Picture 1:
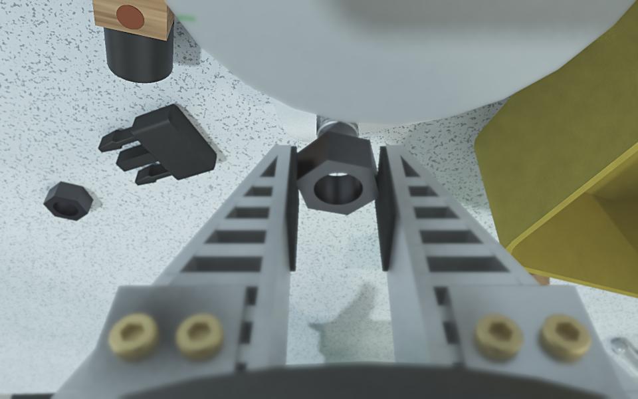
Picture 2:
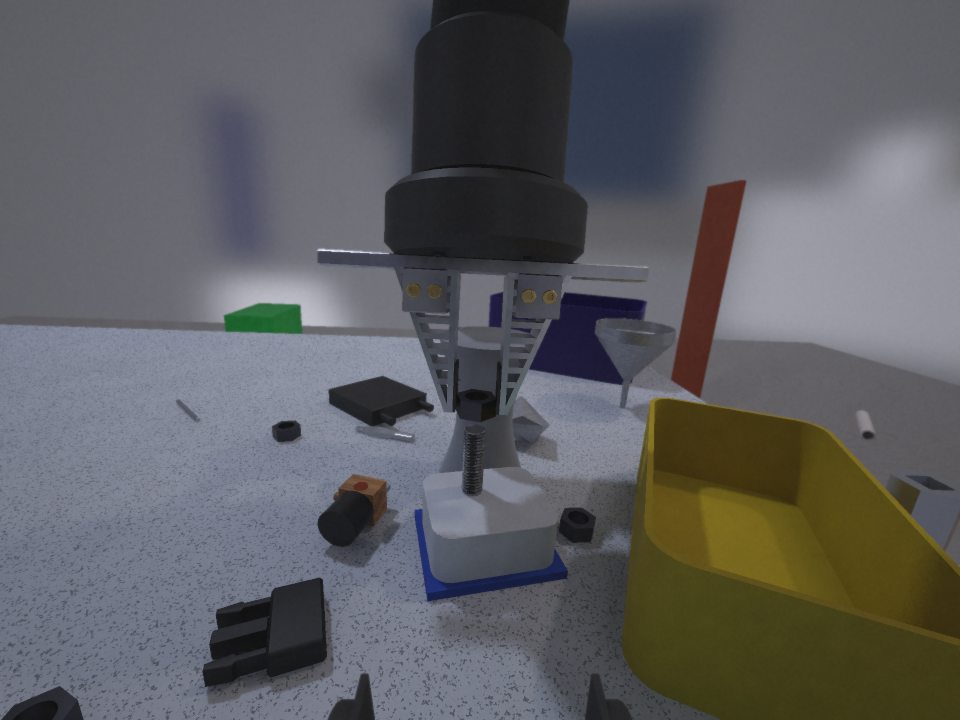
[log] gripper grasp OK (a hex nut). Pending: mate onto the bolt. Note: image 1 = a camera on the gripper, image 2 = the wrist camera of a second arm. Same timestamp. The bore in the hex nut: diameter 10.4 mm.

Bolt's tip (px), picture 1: (337, 137)
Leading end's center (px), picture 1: (337, 160)
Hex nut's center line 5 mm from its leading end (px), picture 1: (338, 177)
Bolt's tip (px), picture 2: (475, 428)
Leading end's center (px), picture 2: (475, 413)
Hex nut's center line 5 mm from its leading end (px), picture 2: (476, 403)
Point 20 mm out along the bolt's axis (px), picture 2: (477, 386)
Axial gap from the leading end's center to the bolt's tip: 7.2 mm
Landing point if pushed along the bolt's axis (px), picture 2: (474, 428)
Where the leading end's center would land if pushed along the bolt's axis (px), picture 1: (337, 137)
